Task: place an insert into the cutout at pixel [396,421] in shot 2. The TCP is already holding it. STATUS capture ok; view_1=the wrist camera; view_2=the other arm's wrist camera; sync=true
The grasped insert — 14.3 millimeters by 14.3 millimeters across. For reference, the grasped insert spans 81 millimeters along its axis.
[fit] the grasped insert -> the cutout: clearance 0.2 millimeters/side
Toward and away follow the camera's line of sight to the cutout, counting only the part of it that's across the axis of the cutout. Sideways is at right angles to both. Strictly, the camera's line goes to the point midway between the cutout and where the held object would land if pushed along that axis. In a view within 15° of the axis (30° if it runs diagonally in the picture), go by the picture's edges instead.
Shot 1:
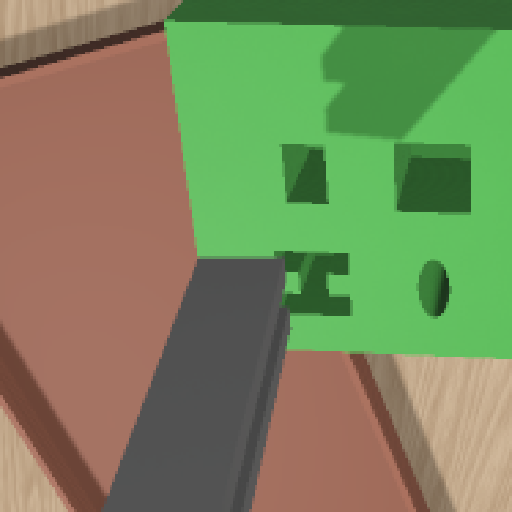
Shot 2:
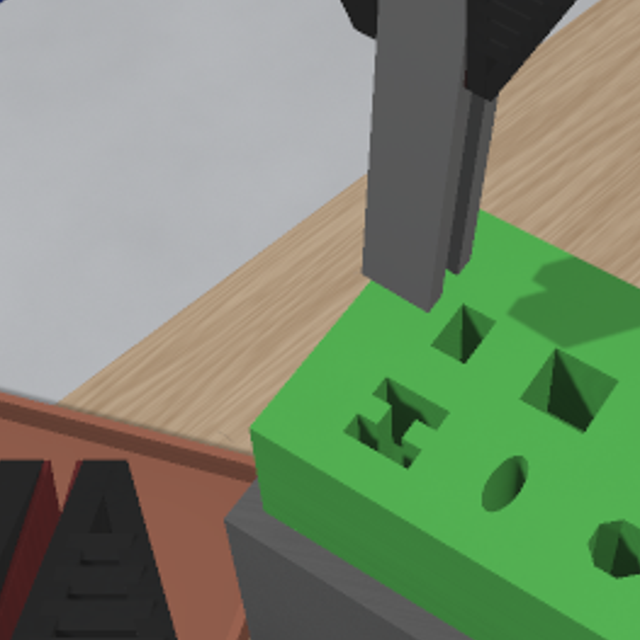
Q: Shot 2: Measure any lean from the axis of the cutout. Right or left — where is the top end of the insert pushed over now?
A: It is pushed over to the right.
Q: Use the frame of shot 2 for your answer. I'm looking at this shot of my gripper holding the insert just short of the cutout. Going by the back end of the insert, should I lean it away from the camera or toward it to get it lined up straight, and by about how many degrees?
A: Away from the camera, 2.6°
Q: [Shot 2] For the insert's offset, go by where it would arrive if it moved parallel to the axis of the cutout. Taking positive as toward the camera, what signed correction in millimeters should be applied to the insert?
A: +16 mm
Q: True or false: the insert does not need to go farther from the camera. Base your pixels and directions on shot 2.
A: True
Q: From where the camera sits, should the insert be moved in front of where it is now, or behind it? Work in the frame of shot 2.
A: in front
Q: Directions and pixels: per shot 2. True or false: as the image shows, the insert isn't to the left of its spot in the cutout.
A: True
